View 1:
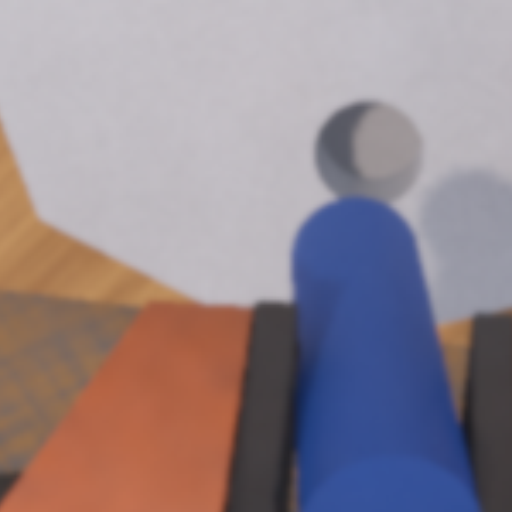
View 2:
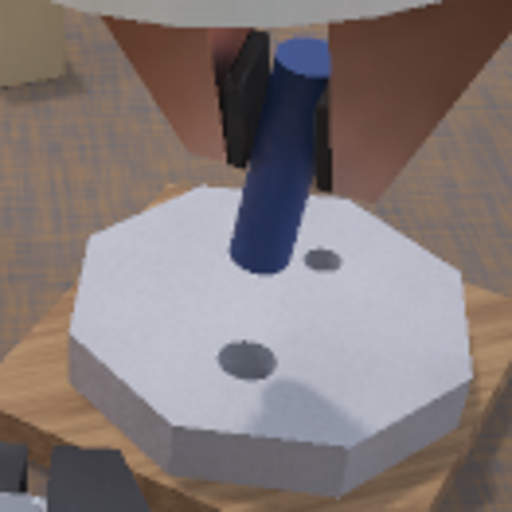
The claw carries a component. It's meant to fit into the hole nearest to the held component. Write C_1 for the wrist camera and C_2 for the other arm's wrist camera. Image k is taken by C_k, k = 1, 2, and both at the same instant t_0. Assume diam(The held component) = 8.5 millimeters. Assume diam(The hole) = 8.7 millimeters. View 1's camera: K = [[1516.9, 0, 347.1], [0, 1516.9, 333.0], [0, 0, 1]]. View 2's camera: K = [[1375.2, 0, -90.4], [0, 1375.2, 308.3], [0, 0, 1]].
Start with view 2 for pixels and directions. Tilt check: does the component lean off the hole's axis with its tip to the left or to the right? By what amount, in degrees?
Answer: 4.6° left
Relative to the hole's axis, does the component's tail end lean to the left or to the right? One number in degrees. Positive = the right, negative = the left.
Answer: 4.6
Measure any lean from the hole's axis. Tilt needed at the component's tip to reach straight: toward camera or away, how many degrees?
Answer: Toward, 2.9°
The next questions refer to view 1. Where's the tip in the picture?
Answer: (354, 257)
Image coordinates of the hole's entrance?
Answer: (369, 154)
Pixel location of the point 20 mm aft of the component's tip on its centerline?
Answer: (373, 401)
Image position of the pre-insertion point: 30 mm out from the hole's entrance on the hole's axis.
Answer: (353, 305)
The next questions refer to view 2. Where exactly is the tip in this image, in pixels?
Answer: (259, 254)
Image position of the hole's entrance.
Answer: (247, 360)
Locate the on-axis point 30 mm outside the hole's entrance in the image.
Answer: (271, 198)
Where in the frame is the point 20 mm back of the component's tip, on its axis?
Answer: (289, 140)
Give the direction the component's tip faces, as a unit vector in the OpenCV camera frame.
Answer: [-0.01, 0.71, 0.70]
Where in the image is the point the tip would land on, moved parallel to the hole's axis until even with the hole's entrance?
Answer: (244, 362)
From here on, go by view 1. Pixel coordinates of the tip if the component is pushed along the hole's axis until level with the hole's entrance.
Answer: (365, 161)
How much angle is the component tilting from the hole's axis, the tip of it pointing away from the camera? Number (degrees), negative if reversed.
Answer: -1.3
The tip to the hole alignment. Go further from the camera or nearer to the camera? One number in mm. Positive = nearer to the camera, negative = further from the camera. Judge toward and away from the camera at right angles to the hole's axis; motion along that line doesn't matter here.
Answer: 0.6
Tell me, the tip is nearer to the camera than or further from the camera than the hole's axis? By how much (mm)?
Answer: 0.6 mm further
